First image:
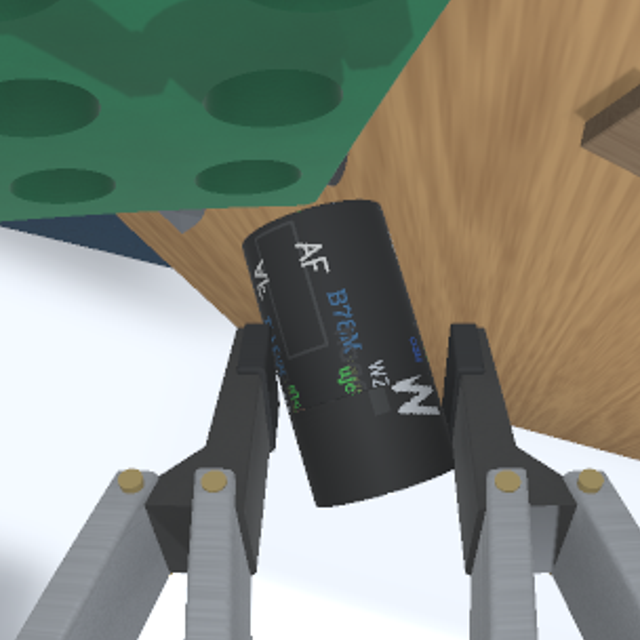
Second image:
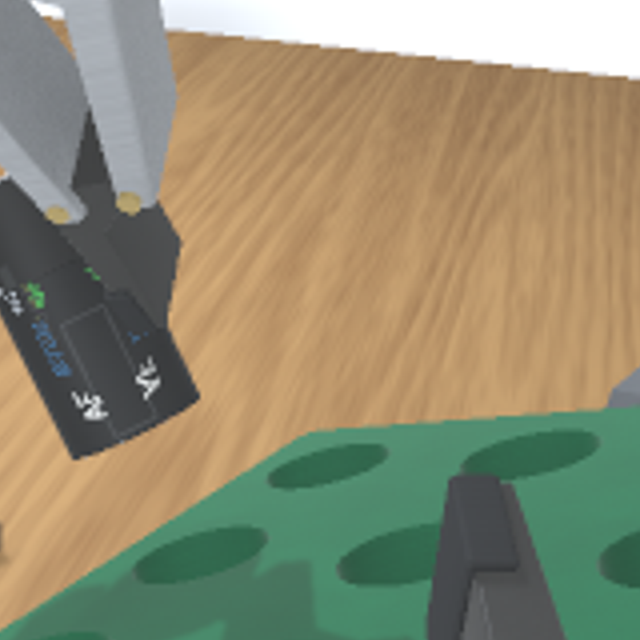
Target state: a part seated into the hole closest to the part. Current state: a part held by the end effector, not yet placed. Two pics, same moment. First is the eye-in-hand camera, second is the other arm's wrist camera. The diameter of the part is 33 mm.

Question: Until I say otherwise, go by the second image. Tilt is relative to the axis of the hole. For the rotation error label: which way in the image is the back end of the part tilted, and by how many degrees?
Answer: Left, 10°
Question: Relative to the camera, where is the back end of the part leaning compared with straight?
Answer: Away from the camera
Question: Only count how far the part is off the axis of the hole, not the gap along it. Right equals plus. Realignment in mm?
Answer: 6.0 mm
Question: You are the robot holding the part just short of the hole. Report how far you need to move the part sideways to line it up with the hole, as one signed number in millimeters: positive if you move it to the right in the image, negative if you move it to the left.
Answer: +6.0 mm
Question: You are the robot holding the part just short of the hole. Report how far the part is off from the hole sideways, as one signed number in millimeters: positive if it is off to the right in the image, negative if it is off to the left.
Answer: -6.0 mm
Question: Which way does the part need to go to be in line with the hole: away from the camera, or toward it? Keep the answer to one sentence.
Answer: It needs to go toward the camera.
